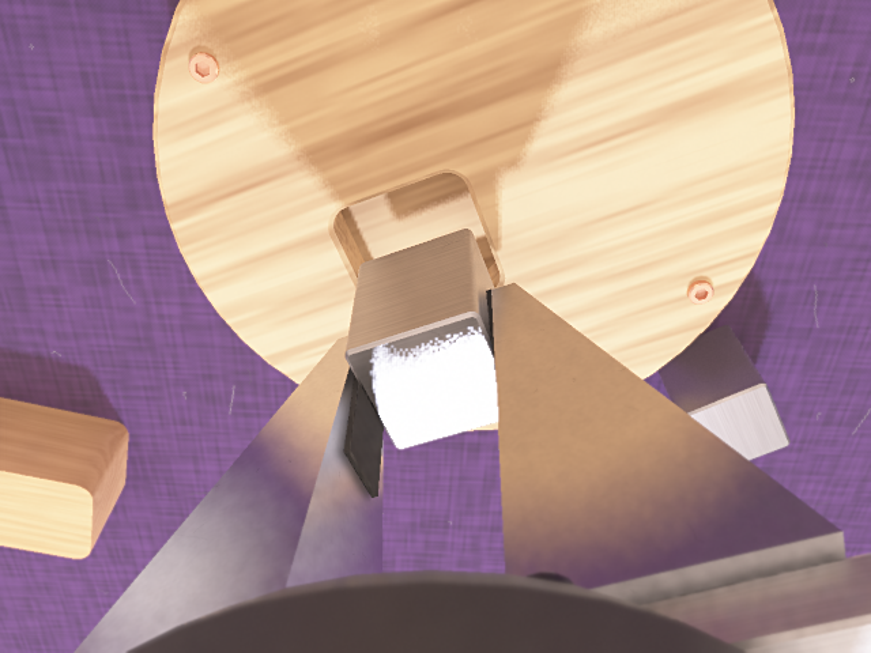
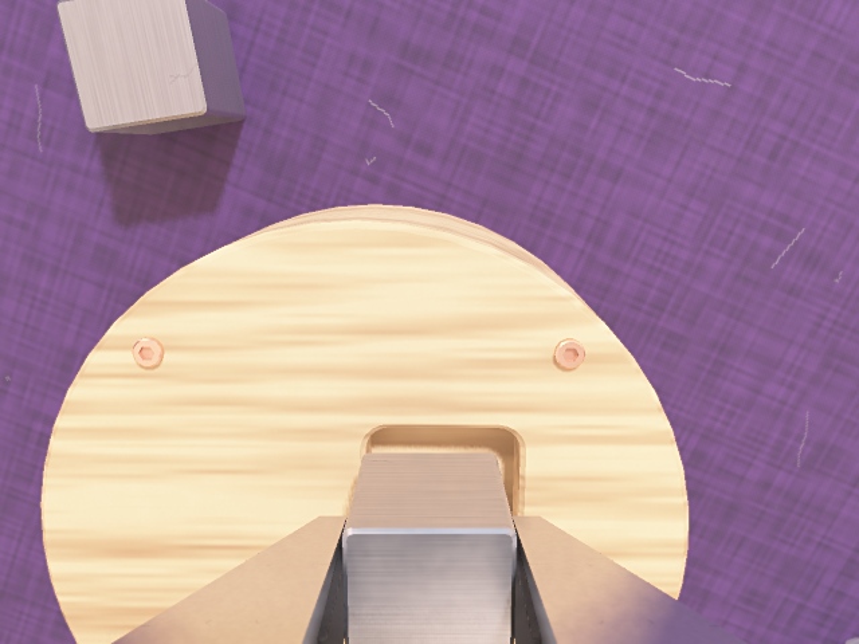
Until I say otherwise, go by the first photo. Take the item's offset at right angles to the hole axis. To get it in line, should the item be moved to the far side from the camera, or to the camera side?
To the camera side, 2.3 mm.
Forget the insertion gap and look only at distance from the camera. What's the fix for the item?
Move it toward the camera.
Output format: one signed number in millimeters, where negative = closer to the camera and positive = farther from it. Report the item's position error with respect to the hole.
2.3
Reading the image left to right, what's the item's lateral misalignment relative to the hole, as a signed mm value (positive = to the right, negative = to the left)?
+3.4 mm
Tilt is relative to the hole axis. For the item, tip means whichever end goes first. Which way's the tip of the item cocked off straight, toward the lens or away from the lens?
Toward
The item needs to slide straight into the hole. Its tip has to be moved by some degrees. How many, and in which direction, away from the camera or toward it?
3 degrees, away from the camera.
